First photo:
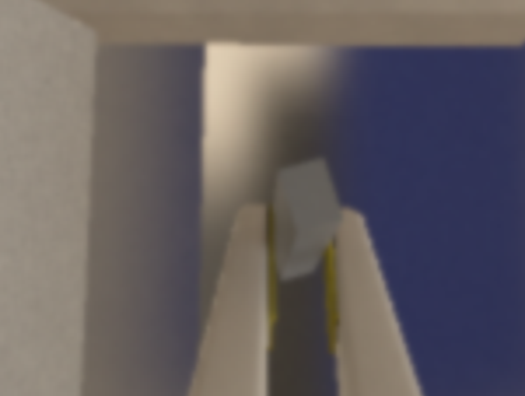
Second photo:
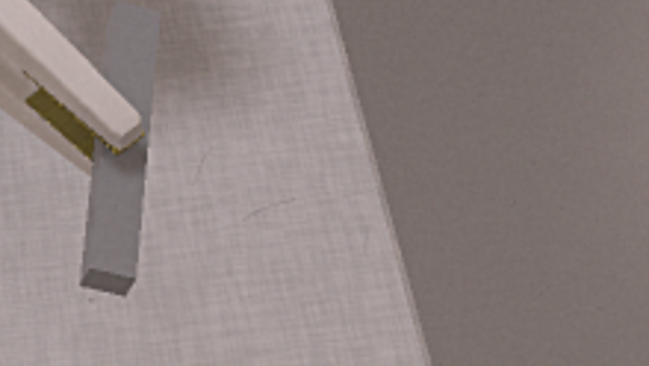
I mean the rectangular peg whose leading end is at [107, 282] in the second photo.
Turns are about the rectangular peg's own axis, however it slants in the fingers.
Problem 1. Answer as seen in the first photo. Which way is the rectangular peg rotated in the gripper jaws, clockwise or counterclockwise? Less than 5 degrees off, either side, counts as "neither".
counterclockwise
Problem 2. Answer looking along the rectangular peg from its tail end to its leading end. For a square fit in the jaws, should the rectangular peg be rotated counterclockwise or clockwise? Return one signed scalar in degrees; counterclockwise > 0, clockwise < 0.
-18
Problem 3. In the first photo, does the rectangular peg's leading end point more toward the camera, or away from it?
away
